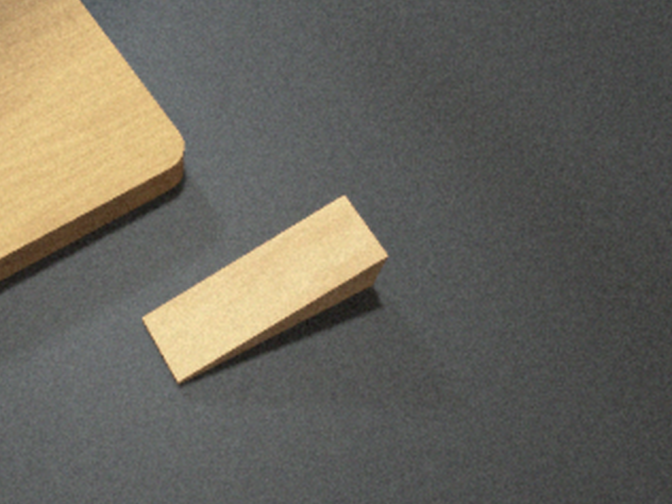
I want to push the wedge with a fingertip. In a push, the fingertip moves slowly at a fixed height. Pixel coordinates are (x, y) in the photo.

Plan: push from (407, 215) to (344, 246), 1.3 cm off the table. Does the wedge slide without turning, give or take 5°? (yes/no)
yes
